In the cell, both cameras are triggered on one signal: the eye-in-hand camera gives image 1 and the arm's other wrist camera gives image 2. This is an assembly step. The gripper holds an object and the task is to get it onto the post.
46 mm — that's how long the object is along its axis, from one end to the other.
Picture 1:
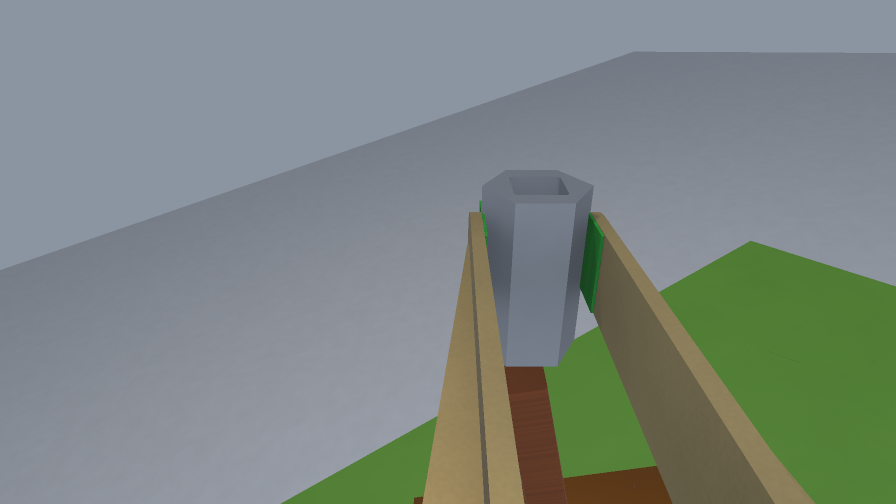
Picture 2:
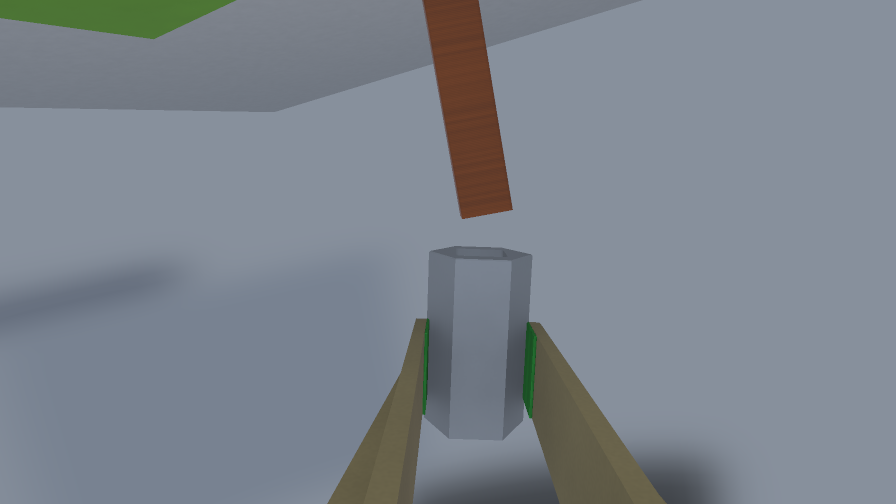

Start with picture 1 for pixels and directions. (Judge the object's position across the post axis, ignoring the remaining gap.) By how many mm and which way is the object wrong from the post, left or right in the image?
3 mm right
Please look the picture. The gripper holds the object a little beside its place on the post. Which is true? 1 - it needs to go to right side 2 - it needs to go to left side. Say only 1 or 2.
2
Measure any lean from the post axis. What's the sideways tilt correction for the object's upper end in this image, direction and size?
Left, 12.2°
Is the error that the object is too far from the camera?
Yes
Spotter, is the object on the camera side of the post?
No
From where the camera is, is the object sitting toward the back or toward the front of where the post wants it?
back
